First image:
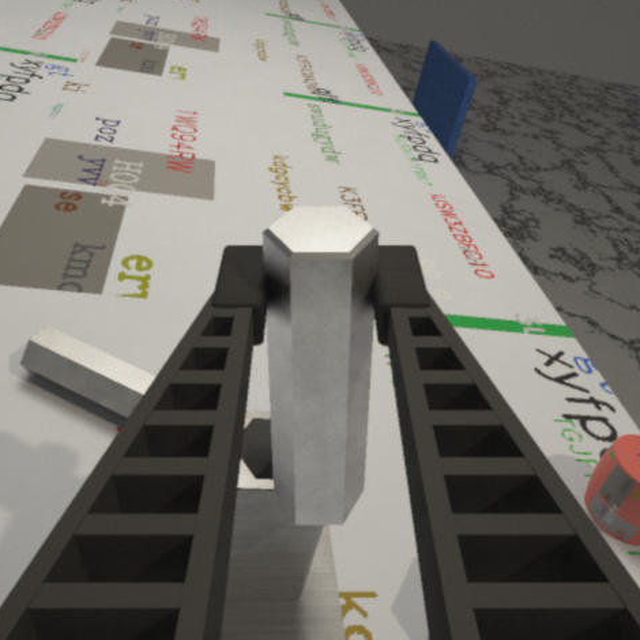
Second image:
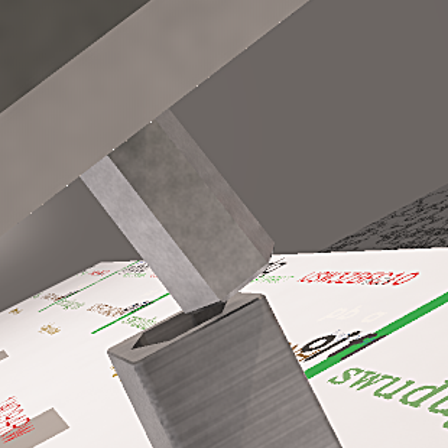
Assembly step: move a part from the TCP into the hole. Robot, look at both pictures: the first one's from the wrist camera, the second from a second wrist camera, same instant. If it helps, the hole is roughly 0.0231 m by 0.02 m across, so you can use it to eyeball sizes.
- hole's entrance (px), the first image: x=276, y=447
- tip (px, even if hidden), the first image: x=318, y=492
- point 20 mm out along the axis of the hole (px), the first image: x=289, y=391
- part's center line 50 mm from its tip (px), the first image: x=320, y=324
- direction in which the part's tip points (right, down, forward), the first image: [0.00, 0.87, 0.50]
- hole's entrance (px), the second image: x=180, y=323
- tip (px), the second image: x=233, y=282
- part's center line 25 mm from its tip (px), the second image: x=149, y=174
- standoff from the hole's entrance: 5.5 mm
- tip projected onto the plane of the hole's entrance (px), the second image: x=247, y=309
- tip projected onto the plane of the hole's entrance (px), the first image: x=314, y=507

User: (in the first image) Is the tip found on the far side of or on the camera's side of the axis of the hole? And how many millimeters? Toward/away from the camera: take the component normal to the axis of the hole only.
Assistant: camera's side, 14.2 mm

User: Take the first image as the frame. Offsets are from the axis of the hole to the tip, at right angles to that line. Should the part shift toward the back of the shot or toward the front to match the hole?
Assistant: Toward the back

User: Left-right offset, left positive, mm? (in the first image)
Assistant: -13.2 mm

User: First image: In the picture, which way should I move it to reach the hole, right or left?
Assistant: left

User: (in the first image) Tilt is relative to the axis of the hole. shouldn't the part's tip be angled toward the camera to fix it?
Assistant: yes

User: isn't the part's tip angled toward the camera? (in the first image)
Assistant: no

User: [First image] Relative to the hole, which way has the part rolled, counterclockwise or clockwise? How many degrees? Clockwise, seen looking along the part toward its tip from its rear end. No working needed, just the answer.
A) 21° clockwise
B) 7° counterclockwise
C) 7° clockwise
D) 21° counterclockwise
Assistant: C

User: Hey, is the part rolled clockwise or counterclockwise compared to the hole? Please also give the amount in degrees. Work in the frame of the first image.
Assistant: clockwise, 7°

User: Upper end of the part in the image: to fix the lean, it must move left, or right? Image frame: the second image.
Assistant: right

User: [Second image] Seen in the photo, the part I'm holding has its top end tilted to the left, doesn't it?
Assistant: Yes
